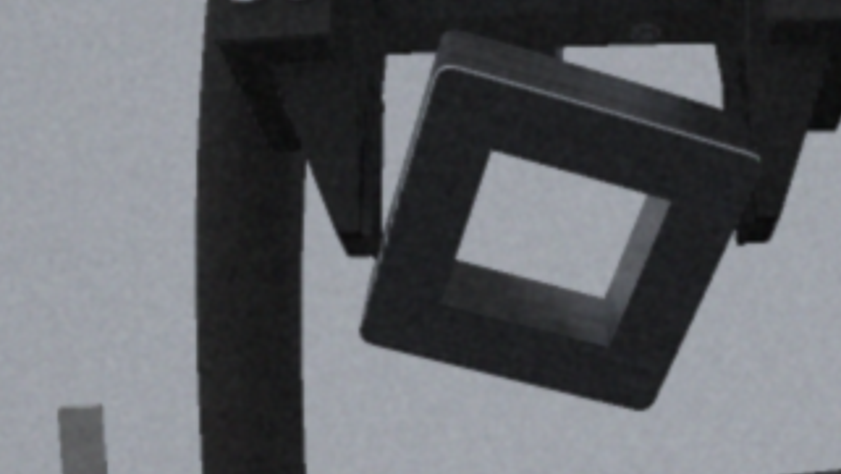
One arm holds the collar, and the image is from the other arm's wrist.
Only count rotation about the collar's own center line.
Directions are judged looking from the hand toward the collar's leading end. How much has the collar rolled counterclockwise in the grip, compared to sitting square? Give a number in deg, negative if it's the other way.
19.8

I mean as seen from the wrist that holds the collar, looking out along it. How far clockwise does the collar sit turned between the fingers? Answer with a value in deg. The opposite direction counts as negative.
-19.8

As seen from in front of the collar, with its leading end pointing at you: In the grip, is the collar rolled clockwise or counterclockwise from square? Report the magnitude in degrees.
clockwise, 19.8 degrees

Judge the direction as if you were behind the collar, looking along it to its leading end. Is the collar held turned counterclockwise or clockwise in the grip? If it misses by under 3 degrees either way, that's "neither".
counterclockwise
